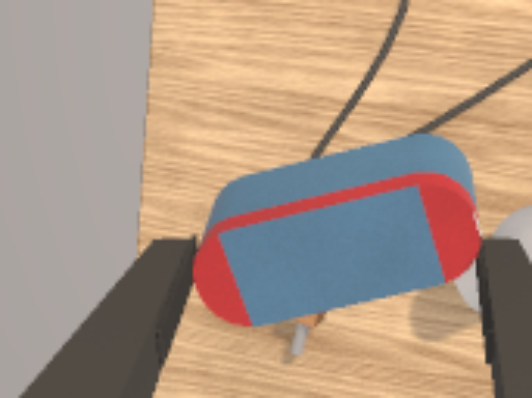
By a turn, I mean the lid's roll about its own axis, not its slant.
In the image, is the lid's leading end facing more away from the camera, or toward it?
Away
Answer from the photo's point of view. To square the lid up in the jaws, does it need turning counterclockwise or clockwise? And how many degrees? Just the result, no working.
Clockwise, 14.7°
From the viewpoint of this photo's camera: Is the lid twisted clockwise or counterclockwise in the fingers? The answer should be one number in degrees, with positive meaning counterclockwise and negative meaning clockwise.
14.7
